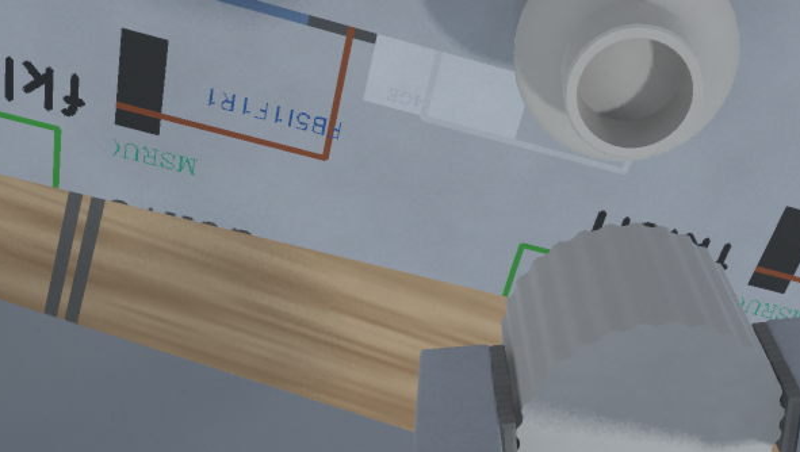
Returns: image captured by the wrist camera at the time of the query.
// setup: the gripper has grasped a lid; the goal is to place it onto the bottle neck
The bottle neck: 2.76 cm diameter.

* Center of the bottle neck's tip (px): [634, 94]
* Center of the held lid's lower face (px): [618, 326]
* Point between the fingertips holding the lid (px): [627, 360]
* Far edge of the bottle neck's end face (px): [644, 155]
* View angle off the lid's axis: 36°
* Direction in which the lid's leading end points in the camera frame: [-0.09, -0.56, 0.82]
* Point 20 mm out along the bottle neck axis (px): [644, 138]
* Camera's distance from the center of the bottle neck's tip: 20.8 cm
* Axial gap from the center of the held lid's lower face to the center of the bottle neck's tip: 68.4 mm
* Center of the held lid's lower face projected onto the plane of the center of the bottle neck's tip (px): [591, 127]
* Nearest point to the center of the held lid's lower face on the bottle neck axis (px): [679, 286]
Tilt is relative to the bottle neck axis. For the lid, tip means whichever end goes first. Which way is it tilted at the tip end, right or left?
left
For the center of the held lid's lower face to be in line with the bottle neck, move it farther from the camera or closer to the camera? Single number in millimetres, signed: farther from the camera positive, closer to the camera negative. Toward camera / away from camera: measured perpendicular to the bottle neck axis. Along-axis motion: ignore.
-4.9
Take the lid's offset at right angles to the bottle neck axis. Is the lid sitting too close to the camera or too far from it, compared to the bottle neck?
Too far
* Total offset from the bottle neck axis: 10.7 mm
